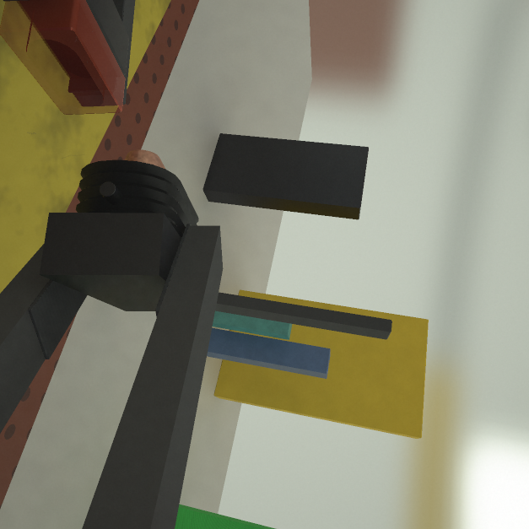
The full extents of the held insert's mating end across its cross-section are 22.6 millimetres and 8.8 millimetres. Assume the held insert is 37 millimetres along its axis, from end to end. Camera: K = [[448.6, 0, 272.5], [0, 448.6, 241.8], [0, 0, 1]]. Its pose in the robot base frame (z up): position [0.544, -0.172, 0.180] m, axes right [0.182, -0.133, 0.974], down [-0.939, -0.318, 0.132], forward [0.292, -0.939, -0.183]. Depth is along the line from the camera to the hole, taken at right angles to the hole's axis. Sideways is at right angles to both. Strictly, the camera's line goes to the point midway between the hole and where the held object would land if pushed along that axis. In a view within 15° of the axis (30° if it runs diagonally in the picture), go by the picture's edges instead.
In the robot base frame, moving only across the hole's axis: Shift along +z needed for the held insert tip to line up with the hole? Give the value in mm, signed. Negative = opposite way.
-12.4
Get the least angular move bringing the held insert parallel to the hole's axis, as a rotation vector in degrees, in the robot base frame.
[0, 2, -2]
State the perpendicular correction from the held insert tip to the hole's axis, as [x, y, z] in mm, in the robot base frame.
[-2.7, 23.2, -12.4]
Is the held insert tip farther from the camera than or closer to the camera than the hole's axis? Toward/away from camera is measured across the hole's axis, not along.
farther
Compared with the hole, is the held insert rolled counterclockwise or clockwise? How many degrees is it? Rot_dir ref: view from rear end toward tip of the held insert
clockwise, 1°
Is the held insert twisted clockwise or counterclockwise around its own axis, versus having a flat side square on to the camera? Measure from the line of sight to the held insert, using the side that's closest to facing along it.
counterclockwise
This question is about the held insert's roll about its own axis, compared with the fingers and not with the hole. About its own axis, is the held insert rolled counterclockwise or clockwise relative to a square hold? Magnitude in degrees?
0°
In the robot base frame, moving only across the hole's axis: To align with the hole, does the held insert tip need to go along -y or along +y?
+y
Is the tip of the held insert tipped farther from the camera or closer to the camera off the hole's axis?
closer
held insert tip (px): (150, 168)
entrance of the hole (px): (67, 77)
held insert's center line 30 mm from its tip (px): (140, 272)
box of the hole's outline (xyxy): [26, 39, 103, 108]
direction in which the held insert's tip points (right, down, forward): [0.01, -0.96, 0.28]
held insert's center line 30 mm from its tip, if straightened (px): (143, 270)
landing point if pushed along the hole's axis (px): (153, 125)
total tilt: 3°
